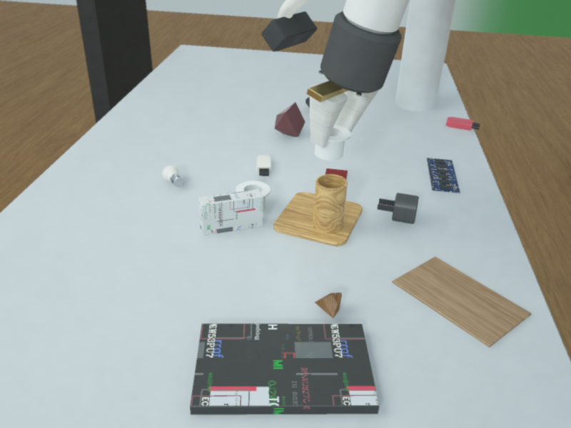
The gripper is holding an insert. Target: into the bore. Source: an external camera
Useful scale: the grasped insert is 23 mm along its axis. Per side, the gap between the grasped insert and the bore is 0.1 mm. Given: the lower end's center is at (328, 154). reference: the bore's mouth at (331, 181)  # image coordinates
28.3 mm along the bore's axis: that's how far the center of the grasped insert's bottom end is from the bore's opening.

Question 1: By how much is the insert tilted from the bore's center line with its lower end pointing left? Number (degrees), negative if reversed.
2
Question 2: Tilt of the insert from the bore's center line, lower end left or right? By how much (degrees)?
2° left
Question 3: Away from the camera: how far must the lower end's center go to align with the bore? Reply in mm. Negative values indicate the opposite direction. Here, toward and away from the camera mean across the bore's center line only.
-3.0
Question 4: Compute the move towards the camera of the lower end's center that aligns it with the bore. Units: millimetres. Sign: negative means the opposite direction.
3.0
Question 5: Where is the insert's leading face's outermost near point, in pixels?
(328, 160)
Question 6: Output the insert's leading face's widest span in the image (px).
28
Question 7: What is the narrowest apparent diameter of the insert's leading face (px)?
12
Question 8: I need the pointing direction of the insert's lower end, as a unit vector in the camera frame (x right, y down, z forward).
[-0.07, 0.84, 0.54]
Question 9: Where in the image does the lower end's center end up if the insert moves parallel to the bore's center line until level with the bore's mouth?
(326, 179)
